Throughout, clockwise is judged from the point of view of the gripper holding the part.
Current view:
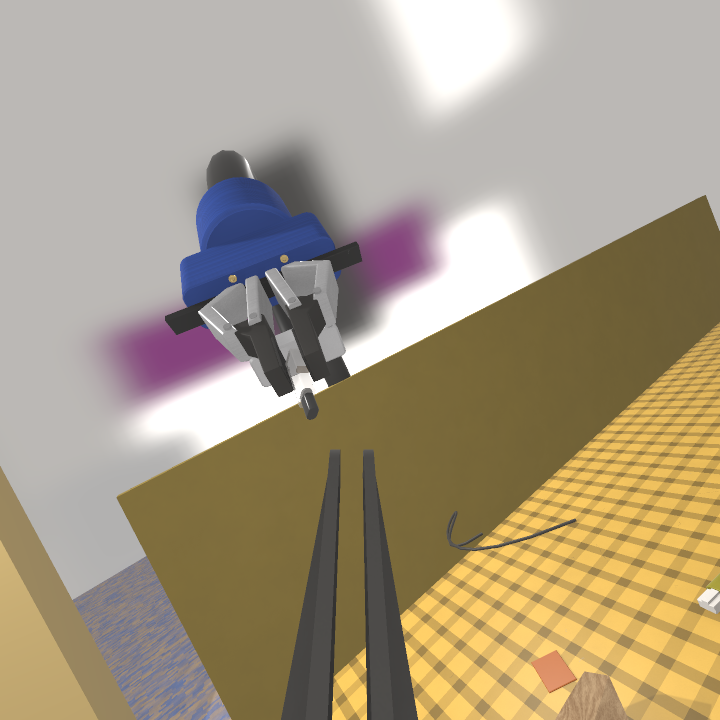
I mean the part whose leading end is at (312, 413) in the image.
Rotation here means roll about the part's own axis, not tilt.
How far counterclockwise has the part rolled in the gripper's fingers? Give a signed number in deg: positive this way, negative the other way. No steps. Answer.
+31.0
